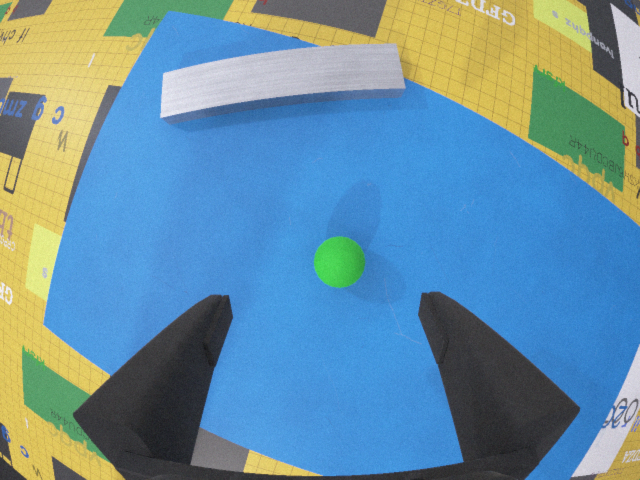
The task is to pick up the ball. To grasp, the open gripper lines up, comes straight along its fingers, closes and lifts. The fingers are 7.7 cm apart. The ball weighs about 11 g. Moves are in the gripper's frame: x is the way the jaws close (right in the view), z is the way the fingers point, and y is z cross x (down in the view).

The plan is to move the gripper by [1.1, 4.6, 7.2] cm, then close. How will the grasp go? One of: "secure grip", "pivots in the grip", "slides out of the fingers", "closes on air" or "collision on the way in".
closes on air

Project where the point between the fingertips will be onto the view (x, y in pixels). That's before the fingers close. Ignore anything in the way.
[341, 298]

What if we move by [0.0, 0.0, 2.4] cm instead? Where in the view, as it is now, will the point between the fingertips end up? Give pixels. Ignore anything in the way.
[325, 275]

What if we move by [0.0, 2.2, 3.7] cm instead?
[325, 299]

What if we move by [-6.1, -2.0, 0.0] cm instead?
[171, 263]

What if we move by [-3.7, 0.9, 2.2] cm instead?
[248, 294]
